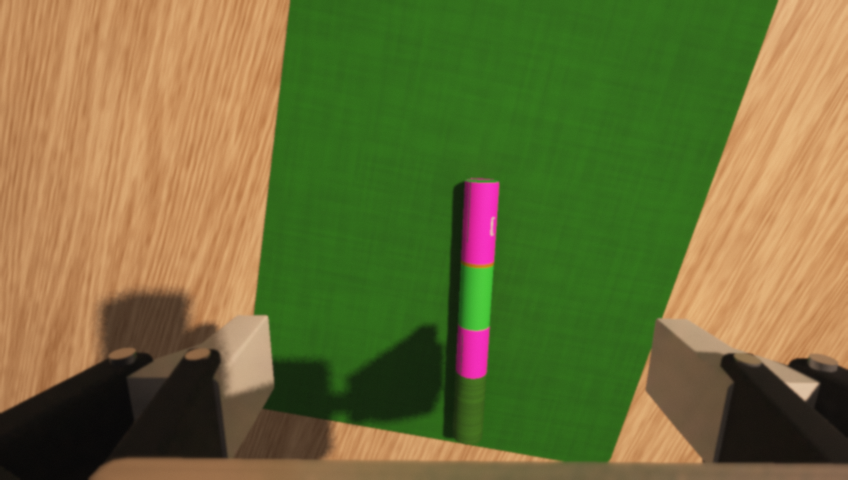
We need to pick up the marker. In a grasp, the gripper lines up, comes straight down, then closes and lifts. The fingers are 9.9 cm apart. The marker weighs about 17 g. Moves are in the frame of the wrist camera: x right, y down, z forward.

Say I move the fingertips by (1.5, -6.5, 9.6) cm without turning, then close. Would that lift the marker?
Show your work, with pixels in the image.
Open fingertips: (371, 164) and (582, 166)
Their height above the table: 0.7 cm
Way in: clear.
The fingers overlap it by 0.9 cm from their tips.
Width at the pads: 1.5 cm
Once gripped, the pads press on it head-on.
Weight: about 17 g
Center of mass: (474, 318), 7.0 cm horizontally from the middle of where it's gripped
The pads can hold that.
Answer: Yes

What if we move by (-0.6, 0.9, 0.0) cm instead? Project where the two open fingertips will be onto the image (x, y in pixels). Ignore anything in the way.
(248, 387) and (627, 390)

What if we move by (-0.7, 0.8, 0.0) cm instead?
(243, 383) and (623, 386)

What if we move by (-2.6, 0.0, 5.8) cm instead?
(253, 316) and (509, 318)

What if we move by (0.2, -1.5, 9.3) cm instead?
(341, 271) and (555, 273)

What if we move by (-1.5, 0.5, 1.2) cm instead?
(231, 360) and (577, 363)

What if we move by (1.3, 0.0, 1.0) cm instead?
(330, 344) and (680, 347)
